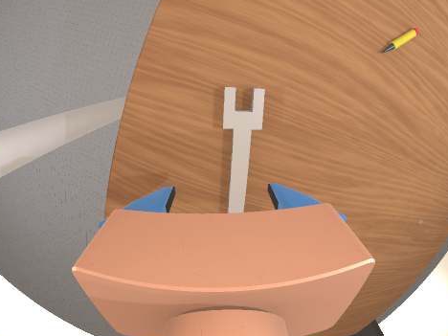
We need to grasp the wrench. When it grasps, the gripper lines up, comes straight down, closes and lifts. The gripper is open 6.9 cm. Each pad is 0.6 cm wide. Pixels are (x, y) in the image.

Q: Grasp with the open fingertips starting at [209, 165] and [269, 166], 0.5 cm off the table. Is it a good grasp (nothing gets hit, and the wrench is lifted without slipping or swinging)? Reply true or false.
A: true
